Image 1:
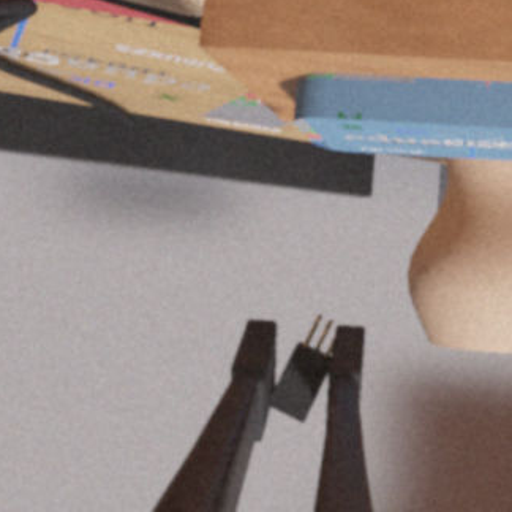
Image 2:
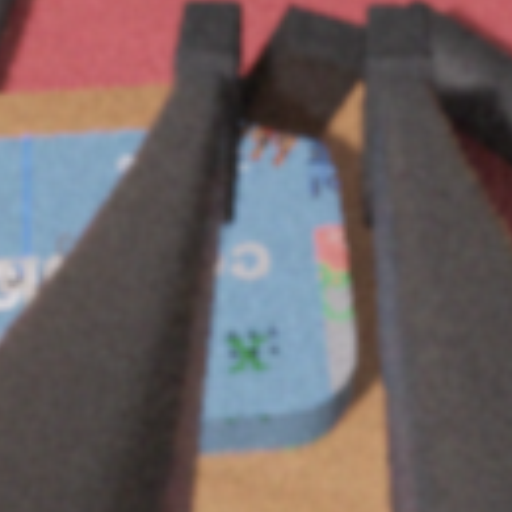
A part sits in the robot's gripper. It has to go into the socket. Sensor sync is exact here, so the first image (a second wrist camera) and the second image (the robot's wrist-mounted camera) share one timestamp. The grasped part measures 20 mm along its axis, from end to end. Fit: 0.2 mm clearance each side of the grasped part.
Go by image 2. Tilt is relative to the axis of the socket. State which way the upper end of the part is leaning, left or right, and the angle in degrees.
Right, 21.8 degrees

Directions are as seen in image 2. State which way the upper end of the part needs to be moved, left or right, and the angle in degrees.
Left, 21.8 degrees
